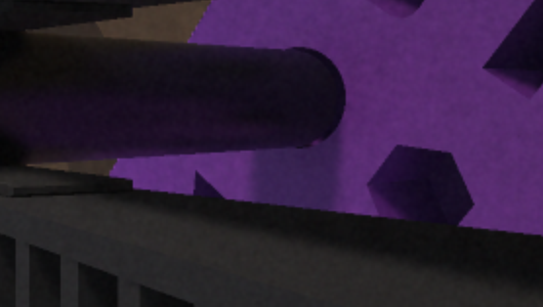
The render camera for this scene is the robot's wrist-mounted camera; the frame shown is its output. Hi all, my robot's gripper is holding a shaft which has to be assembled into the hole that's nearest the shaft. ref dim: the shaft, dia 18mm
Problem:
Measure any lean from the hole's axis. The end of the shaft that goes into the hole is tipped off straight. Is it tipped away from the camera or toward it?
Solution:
away
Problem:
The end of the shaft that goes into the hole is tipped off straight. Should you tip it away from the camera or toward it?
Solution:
toward
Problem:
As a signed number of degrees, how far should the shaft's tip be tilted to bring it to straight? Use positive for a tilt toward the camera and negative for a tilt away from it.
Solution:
+3°
